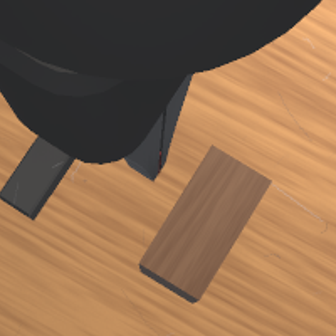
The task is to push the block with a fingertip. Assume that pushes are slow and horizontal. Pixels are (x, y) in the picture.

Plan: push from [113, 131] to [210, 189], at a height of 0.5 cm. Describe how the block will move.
It slides, and turns clockwise by about 20° (seen from above).
